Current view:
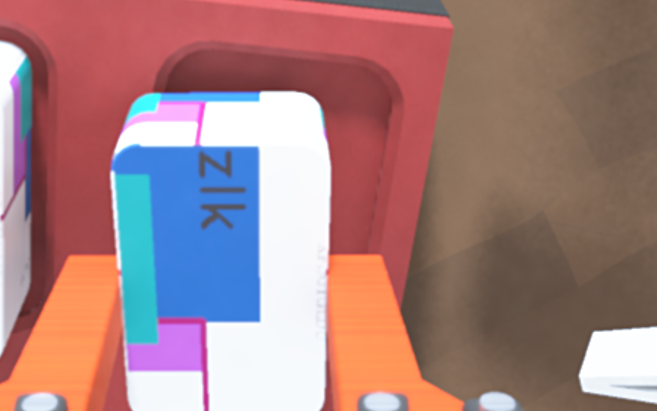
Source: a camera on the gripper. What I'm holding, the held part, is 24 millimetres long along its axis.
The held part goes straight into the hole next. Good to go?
No. Twist the held part 6 deg clockwise, as seen from its tail end. Shift the held part 7 mm right and 2 mm towards the camera. Then slide it straight in.
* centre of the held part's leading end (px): (228, 229)
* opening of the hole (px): (266, 213)
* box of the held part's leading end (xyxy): [127, 92, 323, 350]
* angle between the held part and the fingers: 0 deg
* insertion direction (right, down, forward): [-0.01, -0.46, 0.89]
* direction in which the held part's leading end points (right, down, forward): [-0.01, -0.46, 0.89]
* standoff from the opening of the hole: 3 mm
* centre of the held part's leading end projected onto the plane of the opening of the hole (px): (228, 223)
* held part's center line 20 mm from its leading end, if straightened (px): (224, 280)
